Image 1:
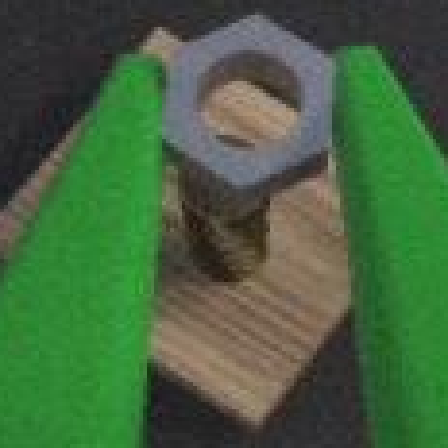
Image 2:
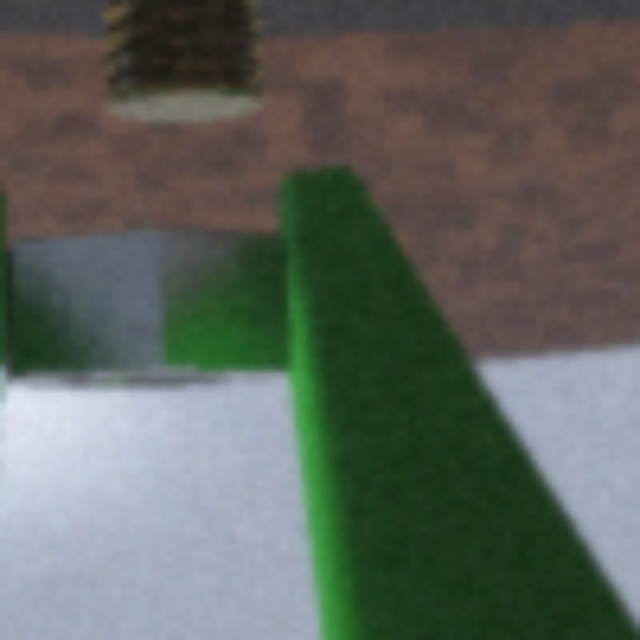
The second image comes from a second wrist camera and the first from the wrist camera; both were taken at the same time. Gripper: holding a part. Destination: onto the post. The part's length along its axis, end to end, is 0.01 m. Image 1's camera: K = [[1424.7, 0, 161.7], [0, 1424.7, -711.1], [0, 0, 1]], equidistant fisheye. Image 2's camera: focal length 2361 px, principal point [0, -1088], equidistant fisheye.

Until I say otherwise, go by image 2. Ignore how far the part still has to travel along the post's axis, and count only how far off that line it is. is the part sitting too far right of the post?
no

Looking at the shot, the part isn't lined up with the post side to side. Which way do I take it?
Right

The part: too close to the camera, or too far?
Too far

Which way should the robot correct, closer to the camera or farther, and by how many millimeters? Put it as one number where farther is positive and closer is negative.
-3.8 mm

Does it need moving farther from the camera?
No.
